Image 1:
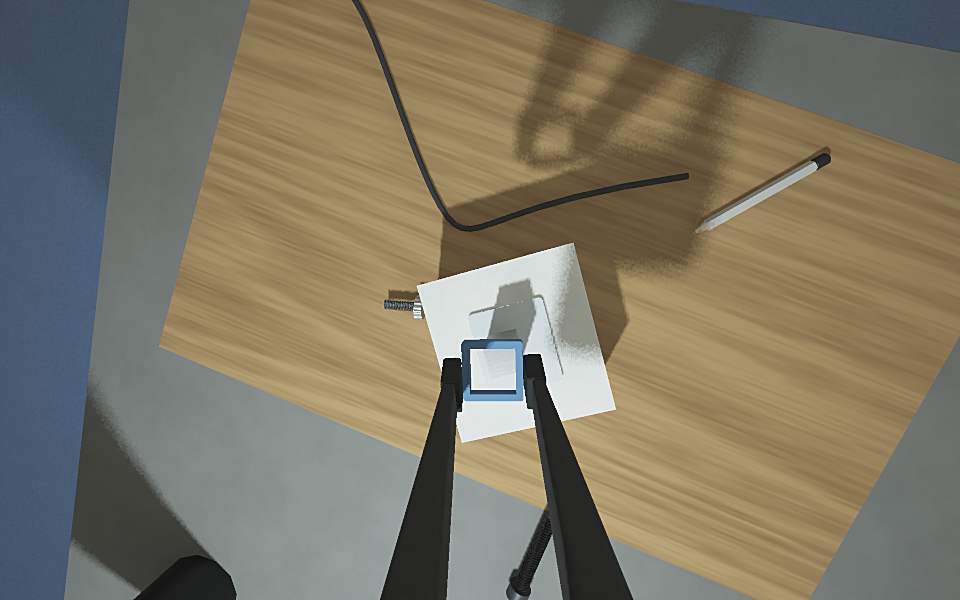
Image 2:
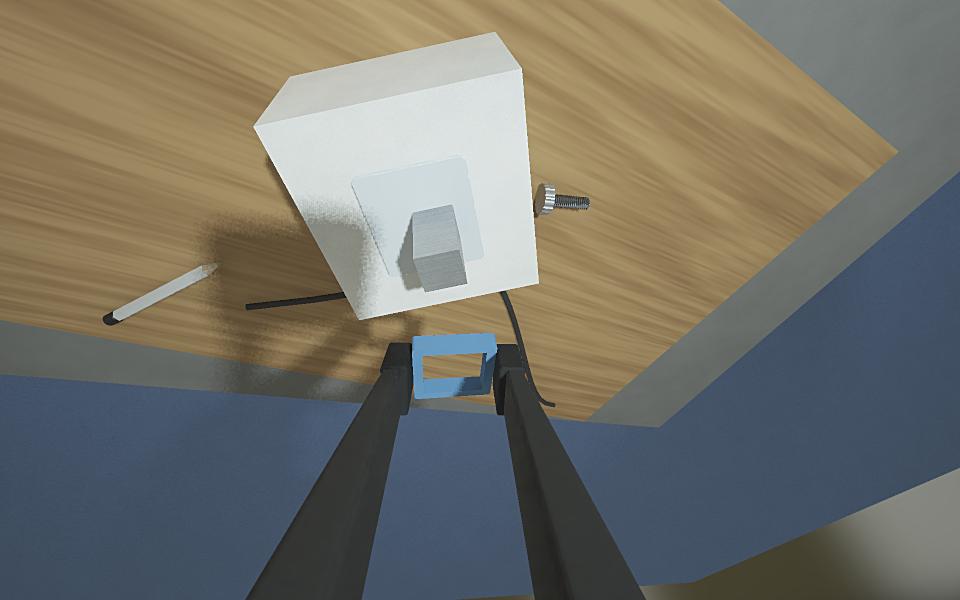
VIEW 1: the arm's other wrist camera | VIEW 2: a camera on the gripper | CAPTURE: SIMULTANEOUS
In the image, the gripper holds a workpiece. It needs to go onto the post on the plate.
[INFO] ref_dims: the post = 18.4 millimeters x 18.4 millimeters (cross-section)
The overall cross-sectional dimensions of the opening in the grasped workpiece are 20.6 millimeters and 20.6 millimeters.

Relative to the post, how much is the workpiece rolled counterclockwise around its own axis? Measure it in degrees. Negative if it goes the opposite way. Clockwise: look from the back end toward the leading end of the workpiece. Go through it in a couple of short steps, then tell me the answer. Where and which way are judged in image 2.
Across its leading end, its midline runs from (413, 362) to (491, 358)
Matched to the post, that would run from (414, 367) to (490, 352)
So it's rolled about 14° clockwise
Final answer: -14
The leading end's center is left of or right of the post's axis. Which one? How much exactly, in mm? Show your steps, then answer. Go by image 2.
Leading end at (452, 359), post at (441, 271)
Gap along the axis ≈ 40.2 mm
Pushed straight on, it lands at (445, 283)
Its miss has a component of 2.9 px right
Scale that way ≈ 2.44 px/mm
Offset = 2.9 / 2.44 = 1.2 mm
Final answer: right, 1.2 mm
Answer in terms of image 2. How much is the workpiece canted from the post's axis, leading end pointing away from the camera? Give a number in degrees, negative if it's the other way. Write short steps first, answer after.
Leading end at (452, 359)
10 mm back along its center line: (455, 384)
If it were straight, that would be at (455, 384)
The difference has a component of 0.0 px closer to the camera
At about 1.78 px/mm, that's 0.0 / 1.78 = 0.0 mm
Its back end leans asin(0.0 / 10) = 0° that way
Final answer: 0
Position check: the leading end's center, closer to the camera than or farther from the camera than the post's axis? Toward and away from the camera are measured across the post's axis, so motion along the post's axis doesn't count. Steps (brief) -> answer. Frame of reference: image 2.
Image 2: leading end at (452, 359), post at (441, 271)
Image 1: leading end at (493, 368), post at (502, 359)
Let g be the gap along the axis, d the offset away from image 2's camera, and s the offset to the right in image 2
s ≈ 1.2 mm
In image 2 it looks 30.6 mm out along the axis: 0.63 g + 0.77 d = 30.6
In image 1 it looks 4.7 mm out along the axis: 0.26 g - 0.92 d + 0.31 s = 4.7
Solving: g = 40.4 mm, d = 6.7 mm
Final answer: farther
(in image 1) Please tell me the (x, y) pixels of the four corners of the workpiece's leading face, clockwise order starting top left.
(462, 339), (522, 338), (523, 397), (465, 396)
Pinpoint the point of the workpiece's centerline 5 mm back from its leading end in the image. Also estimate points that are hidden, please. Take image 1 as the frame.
(492, 371)
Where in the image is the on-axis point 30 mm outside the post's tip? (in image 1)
(499, 375)
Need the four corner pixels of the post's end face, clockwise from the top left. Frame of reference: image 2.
(413, 258), (459, 249), (467, 283), (424, 292)
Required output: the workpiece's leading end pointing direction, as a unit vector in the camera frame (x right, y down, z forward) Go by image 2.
[-0.12, -0.68, 0.72]
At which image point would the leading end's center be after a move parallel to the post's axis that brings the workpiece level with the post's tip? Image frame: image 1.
(499, 348)
